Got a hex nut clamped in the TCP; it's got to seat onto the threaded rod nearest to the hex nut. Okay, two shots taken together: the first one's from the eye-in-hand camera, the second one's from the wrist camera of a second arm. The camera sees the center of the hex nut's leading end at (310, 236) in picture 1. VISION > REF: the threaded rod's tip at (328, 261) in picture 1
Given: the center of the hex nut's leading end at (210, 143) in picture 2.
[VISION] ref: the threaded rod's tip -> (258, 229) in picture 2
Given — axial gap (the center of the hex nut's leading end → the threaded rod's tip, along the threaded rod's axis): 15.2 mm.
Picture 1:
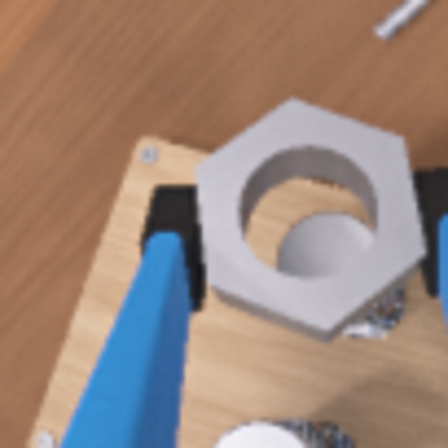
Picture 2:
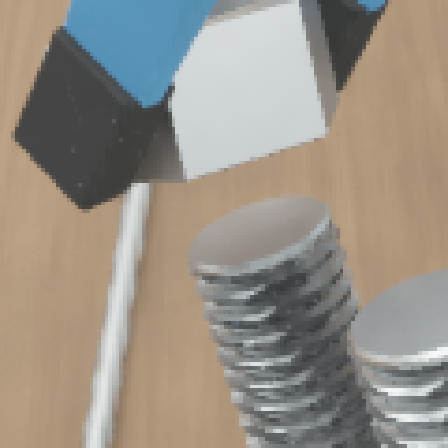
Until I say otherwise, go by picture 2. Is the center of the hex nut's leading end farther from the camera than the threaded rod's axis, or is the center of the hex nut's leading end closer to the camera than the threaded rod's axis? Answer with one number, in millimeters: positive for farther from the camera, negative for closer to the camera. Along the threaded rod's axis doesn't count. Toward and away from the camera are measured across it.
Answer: 1.3
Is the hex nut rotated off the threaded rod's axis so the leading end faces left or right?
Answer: Left
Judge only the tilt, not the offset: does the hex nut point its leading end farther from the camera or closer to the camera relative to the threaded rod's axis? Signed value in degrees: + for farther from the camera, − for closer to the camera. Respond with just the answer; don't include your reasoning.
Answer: -7
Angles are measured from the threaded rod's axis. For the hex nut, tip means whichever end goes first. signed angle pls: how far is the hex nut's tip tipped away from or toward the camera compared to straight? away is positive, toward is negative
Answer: -7°
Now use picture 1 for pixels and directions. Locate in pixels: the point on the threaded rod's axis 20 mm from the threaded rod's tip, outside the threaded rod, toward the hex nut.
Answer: (313, 245)
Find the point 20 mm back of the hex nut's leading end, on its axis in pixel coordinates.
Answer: (308, 211)
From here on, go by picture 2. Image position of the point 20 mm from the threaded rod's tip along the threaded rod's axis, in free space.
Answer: (220, 110)
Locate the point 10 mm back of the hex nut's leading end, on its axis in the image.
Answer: (196, 79)
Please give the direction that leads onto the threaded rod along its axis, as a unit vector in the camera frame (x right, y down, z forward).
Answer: [0.27, 0.94, 0.19]
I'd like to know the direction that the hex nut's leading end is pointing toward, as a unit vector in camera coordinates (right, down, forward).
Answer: [0.21, 0.98, 0.05]
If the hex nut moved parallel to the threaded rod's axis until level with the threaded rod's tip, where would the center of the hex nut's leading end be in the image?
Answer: (239, 232)
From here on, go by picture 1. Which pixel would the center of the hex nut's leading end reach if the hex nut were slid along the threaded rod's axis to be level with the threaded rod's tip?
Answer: (322, 249)
